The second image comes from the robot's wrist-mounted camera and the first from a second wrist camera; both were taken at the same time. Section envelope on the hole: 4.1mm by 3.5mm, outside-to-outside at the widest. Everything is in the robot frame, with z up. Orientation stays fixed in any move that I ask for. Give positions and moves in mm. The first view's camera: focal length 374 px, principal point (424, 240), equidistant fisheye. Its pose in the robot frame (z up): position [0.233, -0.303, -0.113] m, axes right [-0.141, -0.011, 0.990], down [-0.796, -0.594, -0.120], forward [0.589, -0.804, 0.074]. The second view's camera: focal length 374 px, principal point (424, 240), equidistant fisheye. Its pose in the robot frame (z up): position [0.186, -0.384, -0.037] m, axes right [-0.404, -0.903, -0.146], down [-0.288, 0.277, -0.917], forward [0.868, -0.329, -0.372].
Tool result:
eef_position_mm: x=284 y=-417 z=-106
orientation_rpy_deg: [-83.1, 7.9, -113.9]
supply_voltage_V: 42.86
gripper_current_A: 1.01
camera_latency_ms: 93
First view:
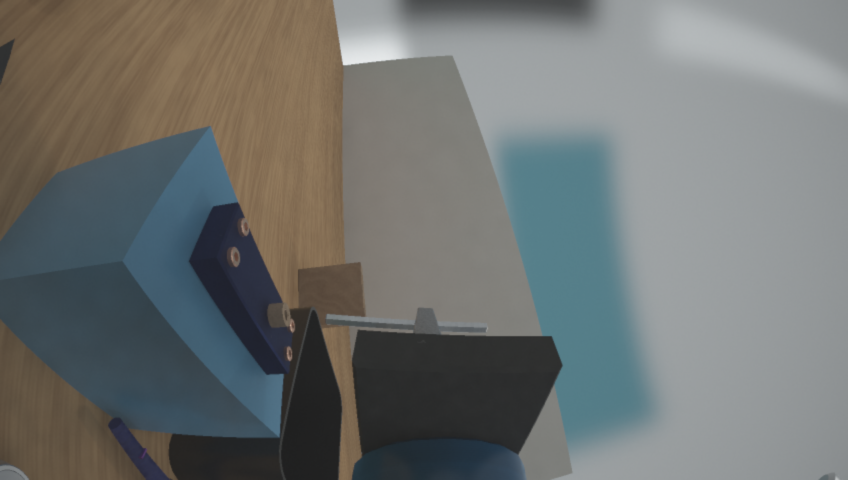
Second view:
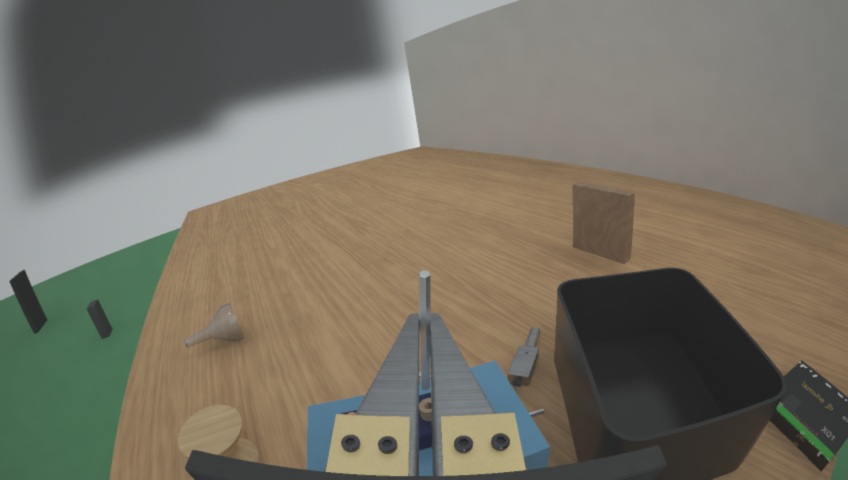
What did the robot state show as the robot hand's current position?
x=284 y=-417 z=-106
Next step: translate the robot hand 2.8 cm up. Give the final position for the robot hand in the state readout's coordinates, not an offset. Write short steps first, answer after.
Now at x=284 y=-417 z=-106
Move by x=0 y=0 z=28
x: 284 + 0 = 284
y: -417 + 0 = -417
z: -106 + 28 = -78
Answer: x=284 y=-417 z=-78
